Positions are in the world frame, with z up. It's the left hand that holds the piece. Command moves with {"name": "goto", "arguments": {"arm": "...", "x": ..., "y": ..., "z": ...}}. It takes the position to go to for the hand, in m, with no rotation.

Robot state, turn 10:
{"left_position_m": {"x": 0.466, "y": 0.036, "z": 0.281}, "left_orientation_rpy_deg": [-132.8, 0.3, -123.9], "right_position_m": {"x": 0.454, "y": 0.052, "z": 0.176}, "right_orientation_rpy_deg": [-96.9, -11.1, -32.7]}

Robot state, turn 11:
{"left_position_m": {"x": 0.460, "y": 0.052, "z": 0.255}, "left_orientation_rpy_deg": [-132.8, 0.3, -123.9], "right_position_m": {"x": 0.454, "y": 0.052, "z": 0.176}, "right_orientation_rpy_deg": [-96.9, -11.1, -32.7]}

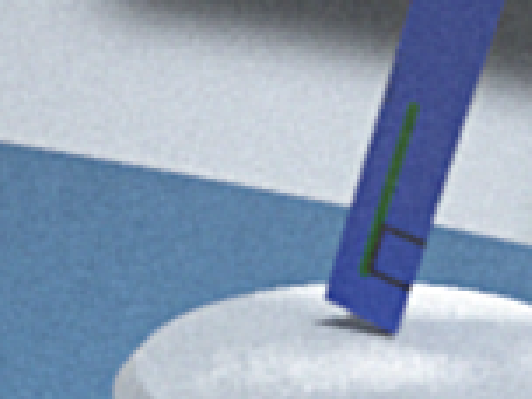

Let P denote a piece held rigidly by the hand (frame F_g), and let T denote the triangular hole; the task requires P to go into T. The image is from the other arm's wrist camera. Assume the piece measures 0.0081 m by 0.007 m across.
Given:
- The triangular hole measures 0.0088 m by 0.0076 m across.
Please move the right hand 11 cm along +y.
{"name": "goto", "arguments": {"arm": "right", "x": 0.454, "y": 0.162, "z": 0.176}}

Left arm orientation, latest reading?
[-132.8, 0.3, -123.9]
